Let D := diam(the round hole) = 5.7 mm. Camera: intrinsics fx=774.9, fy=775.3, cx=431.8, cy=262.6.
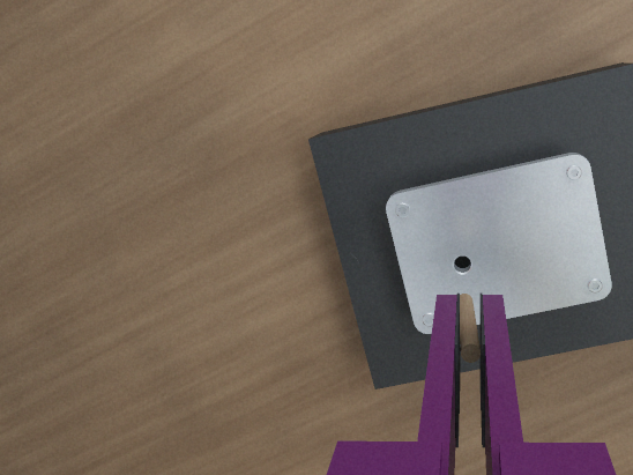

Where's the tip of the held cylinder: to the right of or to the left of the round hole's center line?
right

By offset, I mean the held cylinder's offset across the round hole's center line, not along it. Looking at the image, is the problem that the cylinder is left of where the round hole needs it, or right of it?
It's right of it.

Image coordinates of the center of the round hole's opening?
(462, 264)

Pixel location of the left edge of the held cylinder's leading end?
(456, 301)

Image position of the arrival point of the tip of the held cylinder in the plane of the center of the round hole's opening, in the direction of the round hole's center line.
(465, 264)

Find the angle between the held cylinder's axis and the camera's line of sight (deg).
18.1

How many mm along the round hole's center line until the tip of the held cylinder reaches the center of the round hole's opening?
Hard to tell when looking along the axis: roughly 35 to 62 mm. A side view would help.

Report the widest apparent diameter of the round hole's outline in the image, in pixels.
17

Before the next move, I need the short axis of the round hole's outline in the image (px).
17

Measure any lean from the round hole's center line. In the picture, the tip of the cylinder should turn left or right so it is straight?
right

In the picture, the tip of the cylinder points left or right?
left

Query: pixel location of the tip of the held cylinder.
(464, 301)
